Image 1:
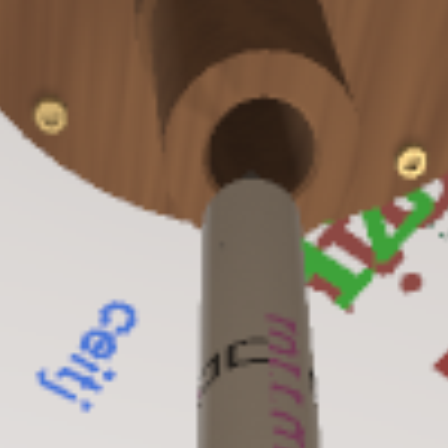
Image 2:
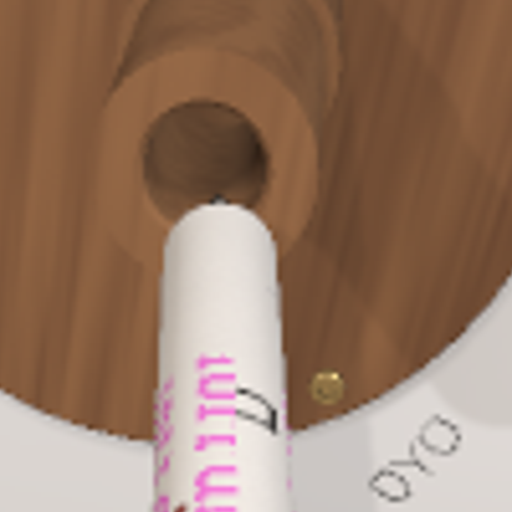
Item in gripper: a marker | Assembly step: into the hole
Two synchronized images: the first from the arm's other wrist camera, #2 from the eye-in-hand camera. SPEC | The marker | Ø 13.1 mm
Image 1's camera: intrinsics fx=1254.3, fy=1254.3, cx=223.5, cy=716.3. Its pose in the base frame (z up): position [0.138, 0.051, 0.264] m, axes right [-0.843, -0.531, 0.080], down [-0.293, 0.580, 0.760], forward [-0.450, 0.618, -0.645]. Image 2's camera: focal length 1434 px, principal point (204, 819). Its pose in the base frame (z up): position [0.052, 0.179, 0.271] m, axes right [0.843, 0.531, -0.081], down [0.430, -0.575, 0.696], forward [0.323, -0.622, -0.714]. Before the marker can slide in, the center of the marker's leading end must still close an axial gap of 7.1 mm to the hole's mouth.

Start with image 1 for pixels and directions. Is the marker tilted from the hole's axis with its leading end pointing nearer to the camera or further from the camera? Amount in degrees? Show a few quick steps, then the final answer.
If it were straight, the marker would be seen about 27° from end-on
It's seen about 24° from end-on
Its rear end leans 27 - 24 = 3° nearer to the camera, so its leading end points further from the camera
So: further, 3°
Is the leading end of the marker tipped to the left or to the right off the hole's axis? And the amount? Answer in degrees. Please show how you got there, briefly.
Leading end at (250, 175)
50 mm back along its center line: (256, 368)
If it were straight, that would be at (290, 385)
The difference has a component of 30.1 px to the left
At about 8.78 px/mm, that's 30.1 / 8.78 = 3.4 mm
Its rear end leans asin(3.4 / 50) = 4° that way, so its leading end points to the right
So: right, 4°
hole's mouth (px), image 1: (262, 155)
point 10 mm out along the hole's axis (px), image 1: (269, 189)
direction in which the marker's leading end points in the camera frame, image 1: [0.00, -0.73, 0.68]
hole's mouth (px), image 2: (204, 173)
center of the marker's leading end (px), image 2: (218, 200)
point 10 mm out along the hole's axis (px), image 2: (197, 204)
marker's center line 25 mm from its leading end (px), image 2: (220, 298)
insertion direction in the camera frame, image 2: [0.08, -0.70, 0.71]
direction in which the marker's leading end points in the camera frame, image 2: [0.00, -0.73, 0.68]
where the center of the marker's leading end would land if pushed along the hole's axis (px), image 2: (222, 178)
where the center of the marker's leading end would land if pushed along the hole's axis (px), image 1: (245, 152)
